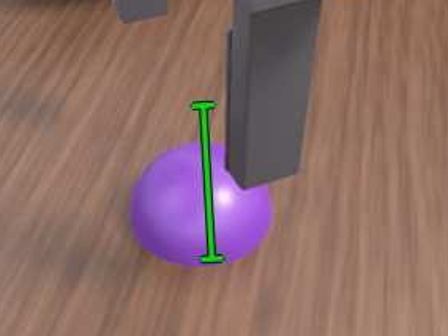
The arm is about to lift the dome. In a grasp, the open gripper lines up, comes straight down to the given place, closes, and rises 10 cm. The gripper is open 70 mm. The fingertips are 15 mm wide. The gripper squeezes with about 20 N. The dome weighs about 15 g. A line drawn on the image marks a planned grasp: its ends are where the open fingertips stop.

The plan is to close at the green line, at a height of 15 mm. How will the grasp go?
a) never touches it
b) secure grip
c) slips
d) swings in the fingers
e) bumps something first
c
